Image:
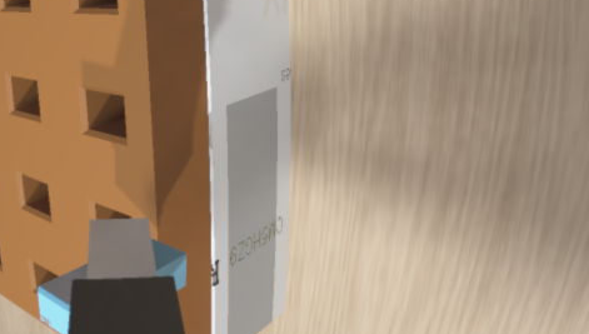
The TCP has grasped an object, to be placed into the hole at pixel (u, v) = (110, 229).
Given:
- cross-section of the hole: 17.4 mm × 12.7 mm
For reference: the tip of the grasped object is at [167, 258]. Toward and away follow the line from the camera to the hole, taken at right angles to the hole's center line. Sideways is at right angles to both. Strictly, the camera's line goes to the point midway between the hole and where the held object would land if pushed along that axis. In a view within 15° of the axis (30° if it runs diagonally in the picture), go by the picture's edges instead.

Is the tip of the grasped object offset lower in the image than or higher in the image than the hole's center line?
lower

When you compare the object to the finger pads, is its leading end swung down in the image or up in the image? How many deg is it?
0 degrees

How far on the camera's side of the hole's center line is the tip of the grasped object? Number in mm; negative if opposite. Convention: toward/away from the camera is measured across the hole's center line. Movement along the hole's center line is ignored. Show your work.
Leading end at [167, 258], hole at [110, 229]
Gap along the axis ≈ 10.1 mm
Pushed straight in, it lands at [192, 244]
Its miss has a component of 65.6 px toward the camera
Scale that way ≈ 2.14 px/mm
Offset = 65.6 / 2.14 = 30.7 mm
Answer: 30.7

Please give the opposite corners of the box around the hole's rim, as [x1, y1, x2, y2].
[91, 204, 131, 255]

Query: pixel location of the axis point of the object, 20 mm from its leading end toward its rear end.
[111, 289]
